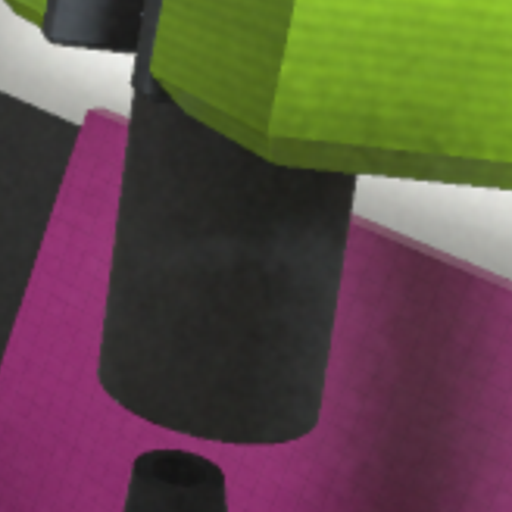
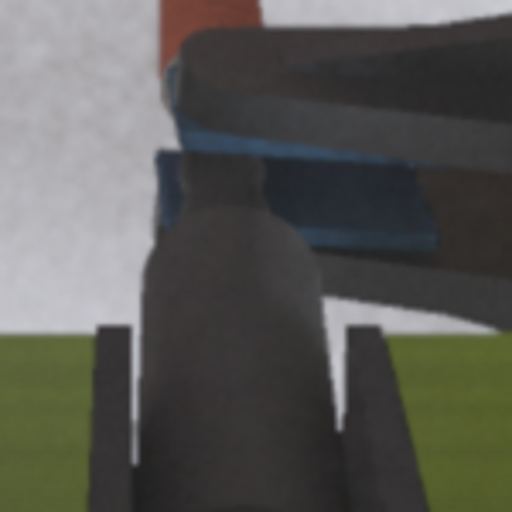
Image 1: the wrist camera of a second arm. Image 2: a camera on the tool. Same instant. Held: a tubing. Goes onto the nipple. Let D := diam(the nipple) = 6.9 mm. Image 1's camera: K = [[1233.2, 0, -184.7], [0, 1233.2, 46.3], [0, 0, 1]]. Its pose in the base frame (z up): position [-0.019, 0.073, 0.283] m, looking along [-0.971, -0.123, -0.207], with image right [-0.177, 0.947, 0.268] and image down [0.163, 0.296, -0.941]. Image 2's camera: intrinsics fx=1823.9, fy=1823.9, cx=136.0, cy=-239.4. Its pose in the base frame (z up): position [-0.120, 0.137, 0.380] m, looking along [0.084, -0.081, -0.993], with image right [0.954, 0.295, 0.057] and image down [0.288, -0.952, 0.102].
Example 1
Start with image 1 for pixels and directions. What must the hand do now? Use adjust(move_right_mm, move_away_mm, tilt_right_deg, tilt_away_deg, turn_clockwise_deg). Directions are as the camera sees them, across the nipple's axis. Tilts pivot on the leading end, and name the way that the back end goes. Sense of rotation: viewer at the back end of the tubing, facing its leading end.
adjust(-1.2, -0.6, -4, -3, 0)
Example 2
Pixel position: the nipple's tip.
(178, 471)
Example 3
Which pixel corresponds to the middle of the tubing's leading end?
(204, 396)
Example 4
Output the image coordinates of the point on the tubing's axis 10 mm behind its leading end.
(227, 237)
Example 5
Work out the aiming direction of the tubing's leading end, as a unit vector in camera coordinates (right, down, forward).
[-0.08, 0.98, 0.16]
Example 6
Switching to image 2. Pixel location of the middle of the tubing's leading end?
(230, 283)
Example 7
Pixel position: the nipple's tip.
(227, 258)
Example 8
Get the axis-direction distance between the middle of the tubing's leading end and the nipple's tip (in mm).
4.8
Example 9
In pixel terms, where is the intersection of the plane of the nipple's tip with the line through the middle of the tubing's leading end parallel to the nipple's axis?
(227, 242)
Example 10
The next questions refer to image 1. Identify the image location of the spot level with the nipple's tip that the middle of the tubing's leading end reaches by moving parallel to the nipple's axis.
(199, 469)
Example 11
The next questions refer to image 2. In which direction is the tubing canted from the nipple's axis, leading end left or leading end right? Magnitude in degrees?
0.8 deg right
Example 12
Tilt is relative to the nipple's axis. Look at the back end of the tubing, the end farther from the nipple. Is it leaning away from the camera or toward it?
Toward it
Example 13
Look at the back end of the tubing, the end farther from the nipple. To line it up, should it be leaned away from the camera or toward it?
Away
